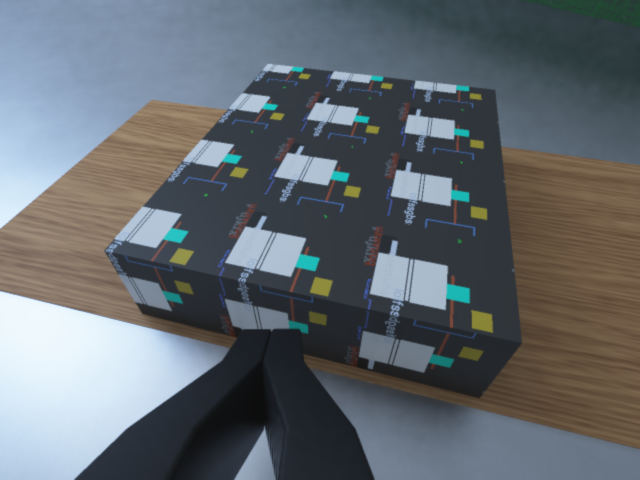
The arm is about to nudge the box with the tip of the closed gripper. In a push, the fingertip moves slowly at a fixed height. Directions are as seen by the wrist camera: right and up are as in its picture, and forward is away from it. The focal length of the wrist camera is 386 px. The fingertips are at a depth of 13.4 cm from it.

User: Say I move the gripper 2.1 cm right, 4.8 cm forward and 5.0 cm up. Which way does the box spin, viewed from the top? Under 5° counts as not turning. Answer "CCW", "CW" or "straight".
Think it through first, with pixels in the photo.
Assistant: The push goes from (272, 360) to (328, 222).
In the photo, it goes mostly up.
The center of mass is at (344, 185). Projected to the push's height, it's at (346, 165).
The push's line passes through the center of mass.
Pushing up, through the center of mass, slides it with almost no turn.
Answer: straight

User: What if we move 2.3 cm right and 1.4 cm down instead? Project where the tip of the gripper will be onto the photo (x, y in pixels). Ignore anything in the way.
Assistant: (338, 399)

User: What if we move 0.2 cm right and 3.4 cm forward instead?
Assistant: (285, 335)

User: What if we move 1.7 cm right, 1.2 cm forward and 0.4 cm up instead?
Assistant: (321, 340)

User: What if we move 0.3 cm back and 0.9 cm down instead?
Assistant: (271, 388)
